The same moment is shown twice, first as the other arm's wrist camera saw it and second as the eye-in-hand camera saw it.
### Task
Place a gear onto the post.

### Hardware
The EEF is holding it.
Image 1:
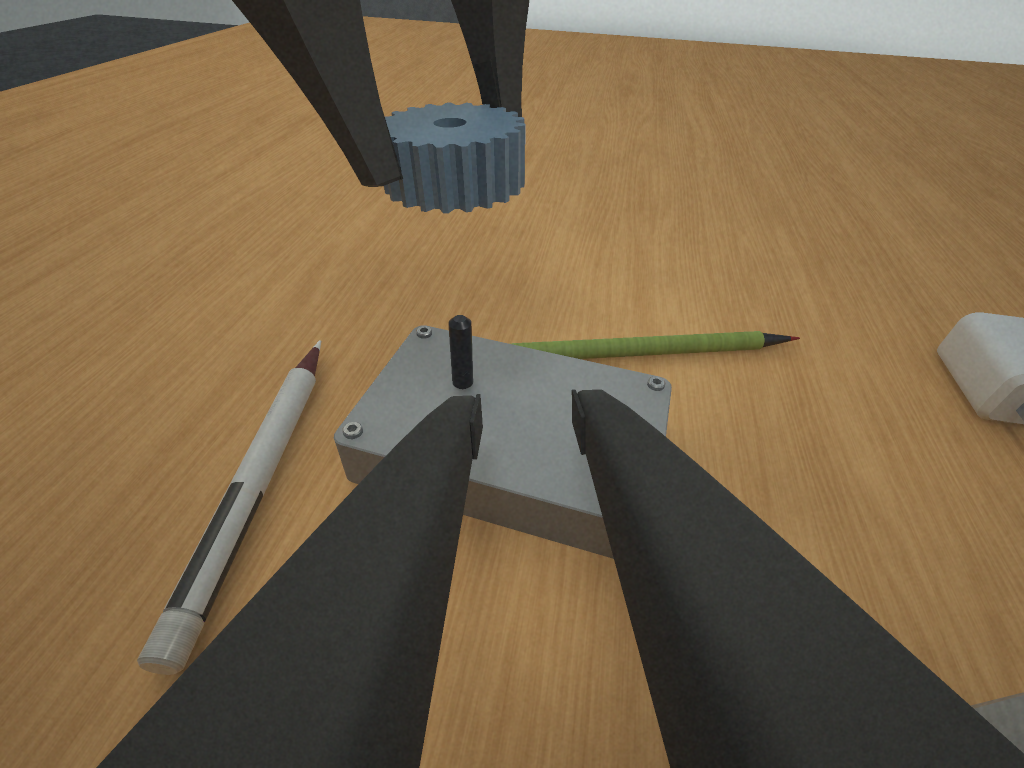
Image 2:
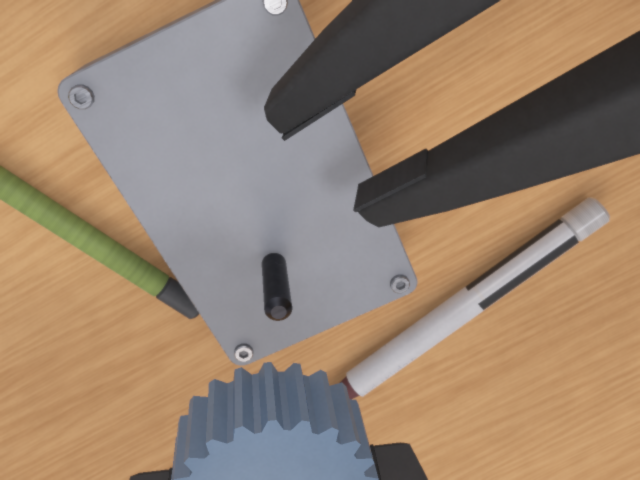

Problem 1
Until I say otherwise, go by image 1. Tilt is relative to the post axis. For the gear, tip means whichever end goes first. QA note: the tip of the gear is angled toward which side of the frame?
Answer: Right
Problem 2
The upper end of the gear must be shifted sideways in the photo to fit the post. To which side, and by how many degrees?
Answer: Right, 2°
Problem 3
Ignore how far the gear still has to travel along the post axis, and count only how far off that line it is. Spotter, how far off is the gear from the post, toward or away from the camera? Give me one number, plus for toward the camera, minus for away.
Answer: -5 mm
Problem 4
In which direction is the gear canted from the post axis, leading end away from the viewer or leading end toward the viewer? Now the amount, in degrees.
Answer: toward, 1°
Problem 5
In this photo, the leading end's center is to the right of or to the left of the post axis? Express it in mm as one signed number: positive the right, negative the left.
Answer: 0
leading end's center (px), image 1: [455, 183]
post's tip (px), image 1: [459, 318]
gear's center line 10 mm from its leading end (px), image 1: [451, 141]
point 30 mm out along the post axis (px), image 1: [455, 223]
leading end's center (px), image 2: [271, 435]
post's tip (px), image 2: [278, 312]
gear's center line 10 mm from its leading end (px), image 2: [274, 477]
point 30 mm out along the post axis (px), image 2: [286, 392]
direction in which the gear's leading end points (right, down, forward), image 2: [-0.13, -0.46, 0.88]
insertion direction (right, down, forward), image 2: [-0.12, -0.43, 0.90]
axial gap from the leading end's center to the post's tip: 38 mm
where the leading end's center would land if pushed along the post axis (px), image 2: [264, 323]
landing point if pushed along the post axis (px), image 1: [460, 309]
